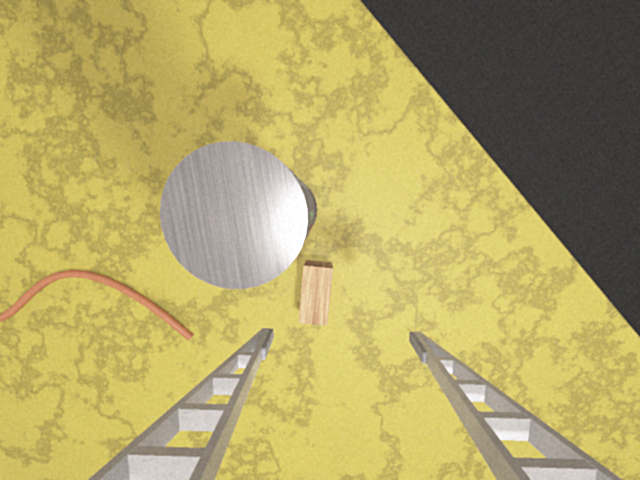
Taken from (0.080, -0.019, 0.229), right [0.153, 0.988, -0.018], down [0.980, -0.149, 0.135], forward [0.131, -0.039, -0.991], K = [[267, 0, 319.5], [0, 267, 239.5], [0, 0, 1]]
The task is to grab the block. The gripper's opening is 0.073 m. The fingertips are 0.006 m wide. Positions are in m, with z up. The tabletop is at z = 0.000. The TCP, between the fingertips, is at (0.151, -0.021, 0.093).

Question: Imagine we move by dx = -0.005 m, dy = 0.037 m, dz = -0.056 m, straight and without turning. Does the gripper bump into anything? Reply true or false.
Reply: false

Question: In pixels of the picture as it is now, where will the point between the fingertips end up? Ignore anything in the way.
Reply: (384, 284)
